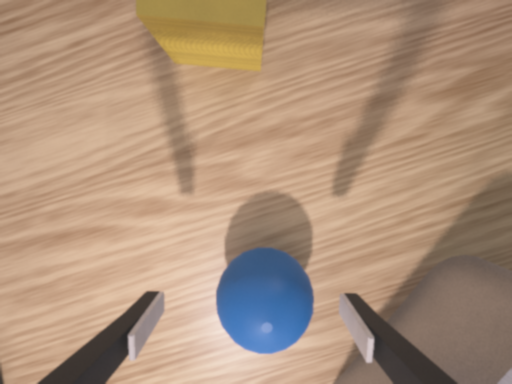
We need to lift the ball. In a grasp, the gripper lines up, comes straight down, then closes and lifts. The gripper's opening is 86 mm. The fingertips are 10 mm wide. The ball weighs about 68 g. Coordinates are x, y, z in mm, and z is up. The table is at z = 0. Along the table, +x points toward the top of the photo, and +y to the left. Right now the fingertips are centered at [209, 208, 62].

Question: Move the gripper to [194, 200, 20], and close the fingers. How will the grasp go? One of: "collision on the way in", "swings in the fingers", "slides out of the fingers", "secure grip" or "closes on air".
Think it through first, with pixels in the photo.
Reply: Open fingertips: [199, 288] and [329, 289]
Their height above the table: 20 mm
Way in: clear.
The fingers overlap it by 40 mm from their tips.
Width at the pads: 59 mm
Once gripped, the pads press on it head-on.
Weight: about 68 g
Center of mass: [264, 296], 0 mm horizontally from the middle of where it's gripped
The pads can hold that.
Answer: secure grip

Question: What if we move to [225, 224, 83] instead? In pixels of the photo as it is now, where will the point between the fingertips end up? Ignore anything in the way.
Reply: [212, 295]

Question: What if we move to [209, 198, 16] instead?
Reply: [268, 265]
